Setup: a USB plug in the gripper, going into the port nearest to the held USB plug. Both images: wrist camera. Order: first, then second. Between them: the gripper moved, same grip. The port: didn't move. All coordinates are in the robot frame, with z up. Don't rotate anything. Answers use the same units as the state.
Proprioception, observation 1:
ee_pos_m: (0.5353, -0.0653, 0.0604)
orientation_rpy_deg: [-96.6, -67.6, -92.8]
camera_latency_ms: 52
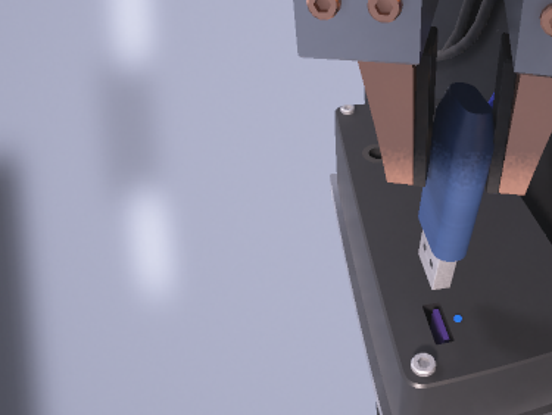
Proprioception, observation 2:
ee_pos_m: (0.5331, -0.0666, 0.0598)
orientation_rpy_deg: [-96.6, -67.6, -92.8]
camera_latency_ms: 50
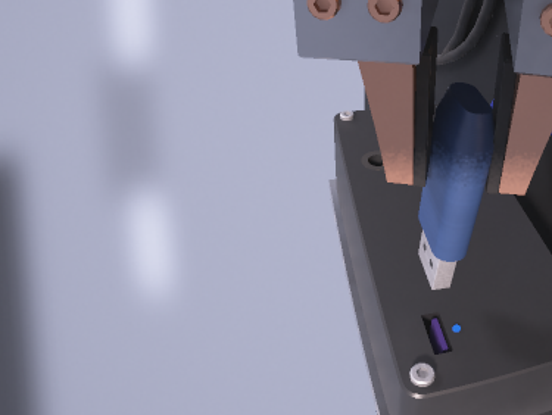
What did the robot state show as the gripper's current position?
(0.5331, -0.0666, 0.0598)
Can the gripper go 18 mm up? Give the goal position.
(0.5331, -0.0666, 0.0778)
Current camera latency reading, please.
50 ms
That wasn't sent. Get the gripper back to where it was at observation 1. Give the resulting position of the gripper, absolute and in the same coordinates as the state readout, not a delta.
(0.5353, -0.0653, 0.0604)
